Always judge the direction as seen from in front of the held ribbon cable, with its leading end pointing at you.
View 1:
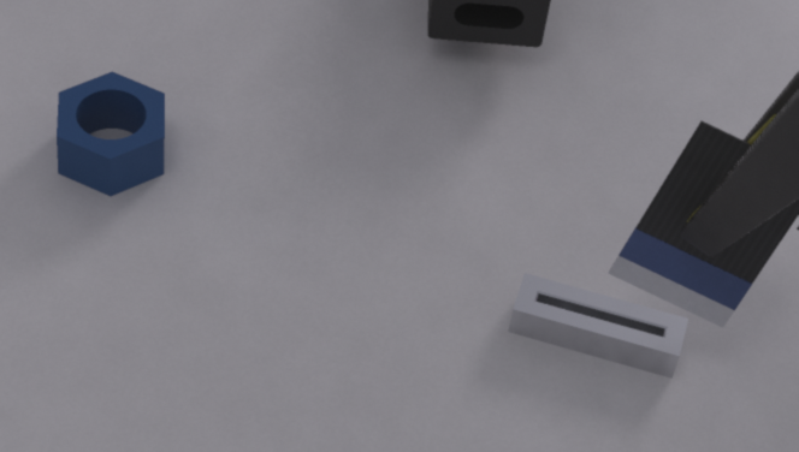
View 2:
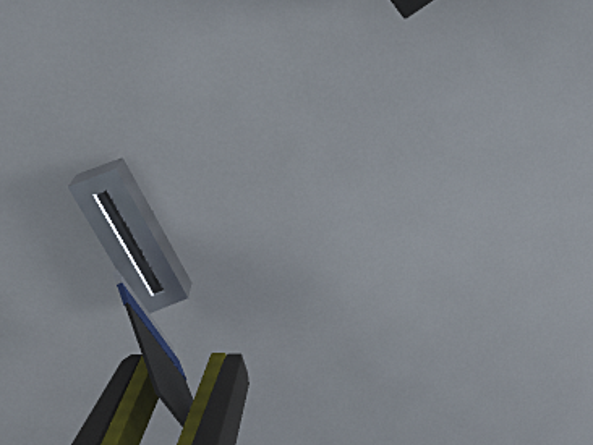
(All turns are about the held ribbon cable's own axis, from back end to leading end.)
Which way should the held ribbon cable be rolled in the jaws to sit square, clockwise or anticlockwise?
anticlockwise
